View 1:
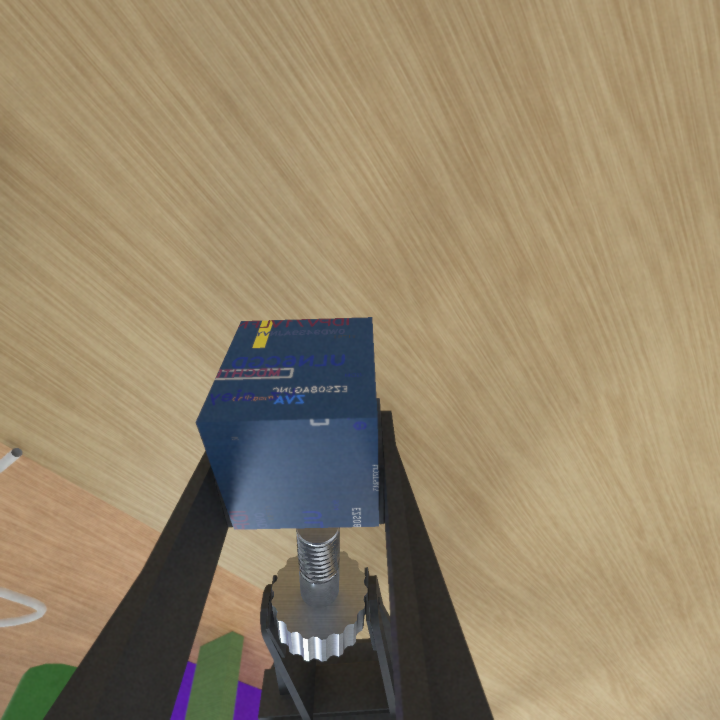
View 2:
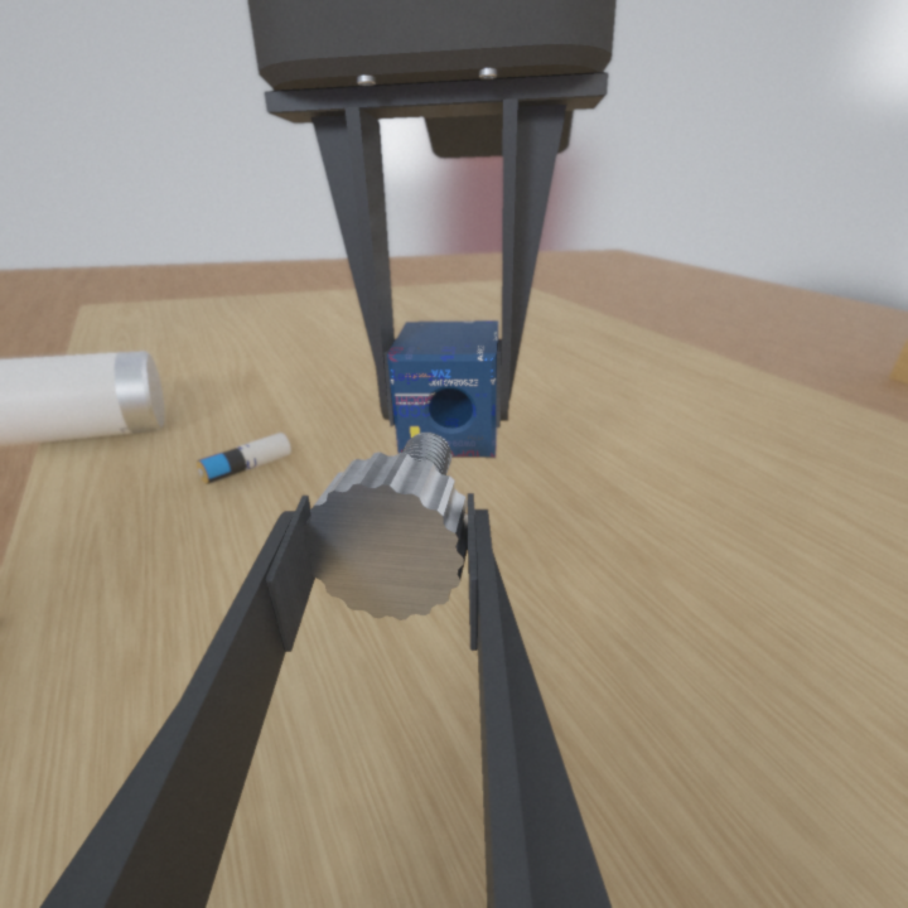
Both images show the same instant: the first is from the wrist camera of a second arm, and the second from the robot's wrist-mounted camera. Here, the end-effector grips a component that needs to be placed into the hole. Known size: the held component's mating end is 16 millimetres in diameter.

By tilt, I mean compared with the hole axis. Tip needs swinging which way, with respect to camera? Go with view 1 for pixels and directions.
Toward the camera.
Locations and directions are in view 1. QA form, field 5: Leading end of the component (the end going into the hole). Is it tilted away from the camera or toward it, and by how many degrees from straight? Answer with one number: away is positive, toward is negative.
4°
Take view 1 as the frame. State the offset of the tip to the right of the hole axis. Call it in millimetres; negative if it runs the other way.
-4
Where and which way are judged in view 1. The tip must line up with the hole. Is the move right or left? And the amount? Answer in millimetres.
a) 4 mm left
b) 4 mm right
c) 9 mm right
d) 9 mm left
b
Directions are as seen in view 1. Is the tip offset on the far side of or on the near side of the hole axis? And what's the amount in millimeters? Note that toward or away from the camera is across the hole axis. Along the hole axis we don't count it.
Far side, 1 mm
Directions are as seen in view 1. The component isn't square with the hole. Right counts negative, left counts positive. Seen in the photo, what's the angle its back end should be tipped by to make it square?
-5°
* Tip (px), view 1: x=317, y=525
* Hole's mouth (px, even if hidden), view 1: x=321, y=469
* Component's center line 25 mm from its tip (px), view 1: x=319, y=567
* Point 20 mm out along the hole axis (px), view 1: x=327, y=508
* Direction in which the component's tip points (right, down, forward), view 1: [0.03, -0.86, -0.51]
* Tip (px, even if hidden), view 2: x=428, y=453
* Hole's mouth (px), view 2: x=450, y=410
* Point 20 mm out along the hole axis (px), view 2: x=444, y=436
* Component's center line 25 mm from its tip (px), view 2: x=410, y=492
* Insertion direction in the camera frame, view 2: [0.09, -0.51, 0.85]
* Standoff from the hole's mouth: 30 mm
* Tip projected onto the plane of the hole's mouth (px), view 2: x=439, y=412
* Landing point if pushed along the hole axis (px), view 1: x=309, y=468
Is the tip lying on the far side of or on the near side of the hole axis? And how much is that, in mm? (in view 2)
Far side, 2 mm
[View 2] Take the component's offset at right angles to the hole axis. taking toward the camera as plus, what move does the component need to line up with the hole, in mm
+2 mm
